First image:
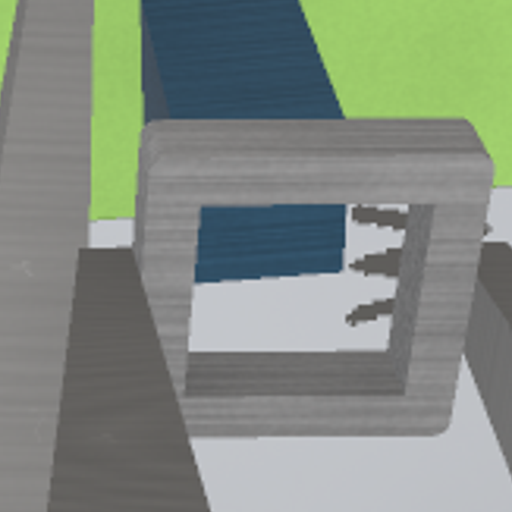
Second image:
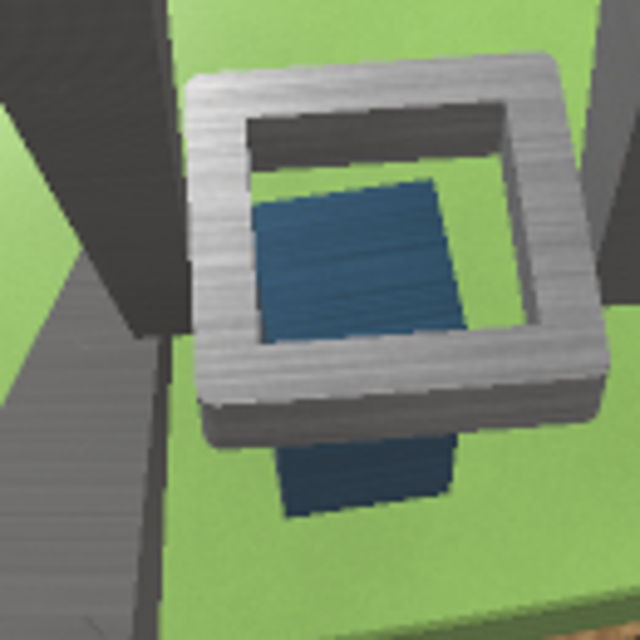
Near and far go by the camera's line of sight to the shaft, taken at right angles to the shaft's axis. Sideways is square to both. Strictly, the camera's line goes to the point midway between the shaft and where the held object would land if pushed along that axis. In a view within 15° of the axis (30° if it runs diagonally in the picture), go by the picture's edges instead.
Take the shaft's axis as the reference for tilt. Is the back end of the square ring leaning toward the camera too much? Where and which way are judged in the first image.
Yes

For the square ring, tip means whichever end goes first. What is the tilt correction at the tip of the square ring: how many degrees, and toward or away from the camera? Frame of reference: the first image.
3° toward the camera

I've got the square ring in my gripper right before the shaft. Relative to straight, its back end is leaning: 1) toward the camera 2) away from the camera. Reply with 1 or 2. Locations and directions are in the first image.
1

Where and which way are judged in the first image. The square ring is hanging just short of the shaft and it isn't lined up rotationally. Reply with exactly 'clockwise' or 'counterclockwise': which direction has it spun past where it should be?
clockwise

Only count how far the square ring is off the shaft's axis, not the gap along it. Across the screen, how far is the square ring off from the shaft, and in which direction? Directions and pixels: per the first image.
1 mm to the right

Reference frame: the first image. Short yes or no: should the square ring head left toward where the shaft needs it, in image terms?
Yes

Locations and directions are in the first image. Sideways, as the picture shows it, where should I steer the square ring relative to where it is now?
Further left

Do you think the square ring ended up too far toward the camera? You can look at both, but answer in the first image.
No

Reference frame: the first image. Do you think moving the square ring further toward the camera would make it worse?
No
